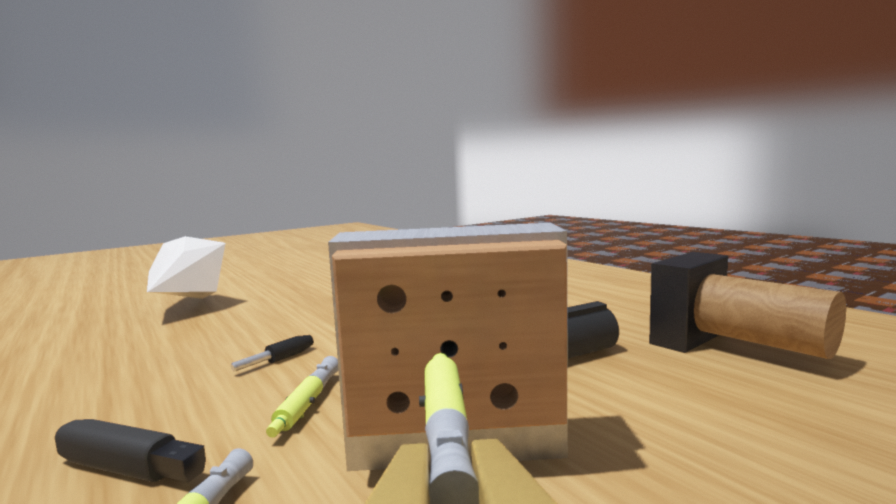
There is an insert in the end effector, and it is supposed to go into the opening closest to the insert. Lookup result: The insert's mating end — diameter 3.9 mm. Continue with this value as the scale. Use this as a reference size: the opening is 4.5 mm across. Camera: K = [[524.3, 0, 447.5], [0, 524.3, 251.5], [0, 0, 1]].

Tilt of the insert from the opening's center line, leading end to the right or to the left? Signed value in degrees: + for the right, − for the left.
-0.7
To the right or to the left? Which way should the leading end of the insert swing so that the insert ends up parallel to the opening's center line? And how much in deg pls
0.7 deg right
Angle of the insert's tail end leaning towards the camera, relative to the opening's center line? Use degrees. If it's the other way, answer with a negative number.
+1.4
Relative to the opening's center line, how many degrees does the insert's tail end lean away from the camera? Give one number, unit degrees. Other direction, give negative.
-1.4
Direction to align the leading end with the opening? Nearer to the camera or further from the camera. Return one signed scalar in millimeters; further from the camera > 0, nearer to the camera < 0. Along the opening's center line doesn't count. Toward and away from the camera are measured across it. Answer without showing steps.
0
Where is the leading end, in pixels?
(440, 361)
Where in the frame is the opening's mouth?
(449, 348)
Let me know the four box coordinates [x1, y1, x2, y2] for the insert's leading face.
[432, 353, 448, 368]
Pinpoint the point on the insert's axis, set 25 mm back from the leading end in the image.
(444, 404)
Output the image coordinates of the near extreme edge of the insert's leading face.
(439, 353)
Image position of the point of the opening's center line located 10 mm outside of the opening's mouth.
(450, 363)
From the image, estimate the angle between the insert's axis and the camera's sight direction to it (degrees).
20.1
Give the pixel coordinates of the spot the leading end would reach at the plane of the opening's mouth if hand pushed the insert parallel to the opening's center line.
(439, 350)
